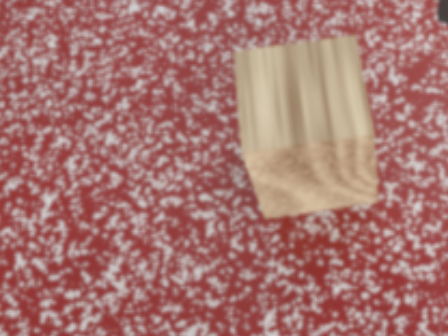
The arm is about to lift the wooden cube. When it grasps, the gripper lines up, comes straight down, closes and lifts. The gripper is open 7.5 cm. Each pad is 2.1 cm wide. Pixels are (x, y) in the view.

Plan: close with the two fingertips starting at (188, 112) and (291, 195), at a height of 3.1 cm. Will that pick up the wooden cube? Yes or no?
No
